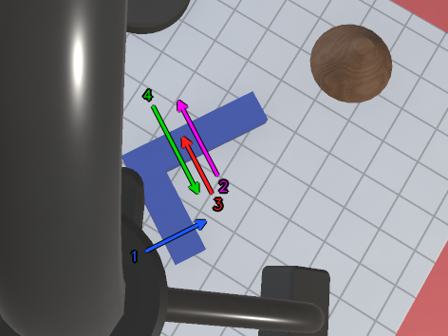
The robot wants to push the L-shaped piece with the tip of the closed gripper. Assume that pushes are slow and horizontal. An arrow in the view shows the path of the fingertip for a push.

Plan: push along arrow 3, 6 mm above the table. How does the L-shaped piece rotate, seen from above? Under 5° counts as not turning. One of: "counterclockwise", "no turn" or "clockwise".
counterclockwise

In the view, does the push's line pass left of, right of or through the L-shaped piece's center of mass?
Right of it

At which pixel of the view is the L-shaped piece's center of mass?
(185, 167)

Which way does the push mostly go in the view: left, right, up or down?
up
